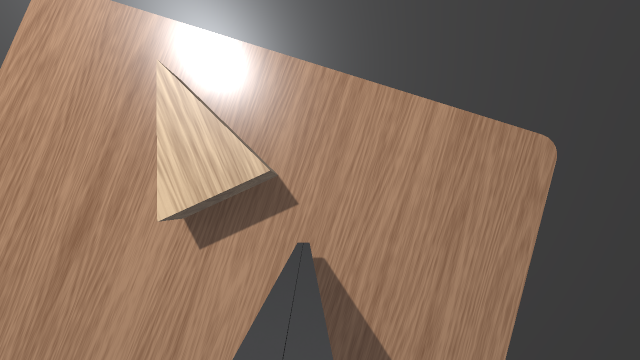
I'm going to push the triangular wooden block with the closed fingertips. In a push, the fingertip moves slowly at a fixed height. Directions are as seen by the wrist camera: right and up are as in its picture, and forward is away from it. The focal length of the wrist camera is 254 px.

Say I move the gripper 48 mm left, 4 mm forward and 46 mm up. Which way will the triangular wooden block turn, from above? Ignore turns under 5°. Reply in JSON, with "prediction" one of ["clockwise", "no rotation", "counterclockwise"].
{"prediction": "no rotation"}

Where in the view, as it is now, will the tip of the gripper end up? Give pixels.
(219, 171)

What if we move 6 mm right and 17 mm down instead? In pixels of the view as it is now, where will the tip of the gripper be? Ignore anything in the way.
(315, 286)

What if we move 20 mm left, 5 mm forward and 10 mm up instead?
(269, 235)

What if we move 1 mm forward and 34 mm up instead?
(304, 192)
